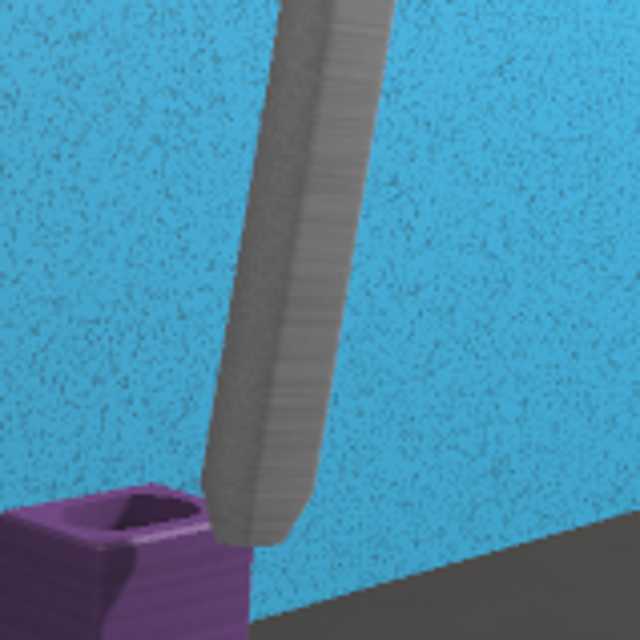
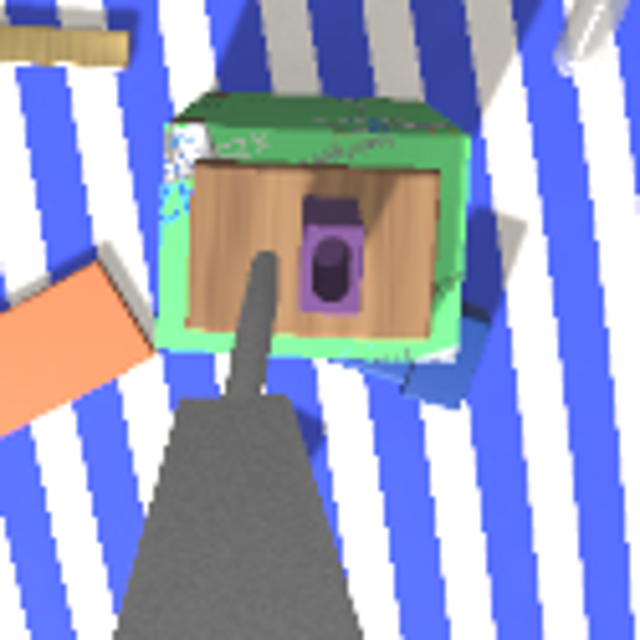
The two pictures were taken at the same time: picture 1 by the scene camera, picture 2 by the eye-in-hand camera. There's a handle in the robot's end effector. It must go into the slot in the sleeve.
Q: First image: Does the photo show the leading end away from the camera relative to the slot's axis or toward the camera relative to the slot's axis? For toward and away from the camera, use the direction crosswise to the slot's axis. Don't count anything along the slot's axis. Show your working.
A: Leading end at (248, 541), slot at (128, 512)
Gap along the axis ≈ 0.5 mm
Pushed straight in, it lands at (247, 547)
Its miss has a component of 27.3 px toward the camera
Scale that way ≈ 3.4 px/mm
Offset = 27.3 / 3.4 = 8.0 mm
Answer: toward
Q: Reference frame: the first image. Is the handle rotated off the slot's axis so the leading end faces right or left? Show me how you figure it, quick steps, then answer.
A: Leading end at (248, 541)
30 mm back along its center line: (314, 145)
If it were straight, that would be at (274, 143)
The difference has a component of 40.6 px right
At about 13.22 px/mm, that's 40.6 / 13.22 = 3.1 mm
Its tail end leans asin(3.1 / 30) = 6° that way, so its leading end points left
Answer: left
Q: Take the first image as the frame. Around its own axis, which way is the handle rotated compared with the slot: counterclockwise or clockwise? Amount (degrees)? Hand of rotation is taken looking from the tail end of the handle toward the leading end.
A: counterclockwise, 3°
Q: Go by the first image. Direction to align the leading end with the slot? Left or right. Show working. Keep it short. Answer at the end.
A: Leading end at (248, 541), slot at (128, 512)
Gap along the axis ≈ 0.5 mm
Pushed straight in, it lands at (247, 547)
Its miss has a component of 121.7 px right
Scale that way ≈ 13.03 px/mm
Offset = 121.7 / 13.03 = 9.3 mm
Answer: left
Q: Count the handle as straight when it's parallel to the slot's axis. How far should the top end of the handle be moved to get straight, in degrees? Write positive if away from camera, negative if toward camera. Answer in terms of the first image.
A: -4°
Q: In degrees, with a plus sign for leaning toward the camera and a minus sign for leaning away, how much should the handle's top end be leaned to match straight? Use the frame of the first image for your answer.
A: +4°
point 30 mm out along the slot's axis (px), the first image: (153, 126)
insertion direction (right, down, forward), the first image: [-0.07, 1.00, 0.02]
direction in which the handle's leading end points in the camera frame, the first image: [-0.17, 0.98, -0.05]
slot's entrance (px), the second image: (331, 270)
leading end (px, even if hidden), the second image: (267, 270)
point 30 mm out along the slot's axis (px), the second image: (335, 306)
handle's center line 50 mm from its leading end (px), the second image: (247, 373)
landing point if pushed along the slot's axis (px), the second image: (267, 269)
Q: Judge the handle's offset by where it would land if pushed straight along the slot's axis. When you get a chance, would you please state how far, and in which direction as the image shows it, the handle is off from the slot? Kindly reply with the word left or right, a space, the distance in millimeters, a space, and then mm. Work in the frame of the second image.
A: left 12.3 mm
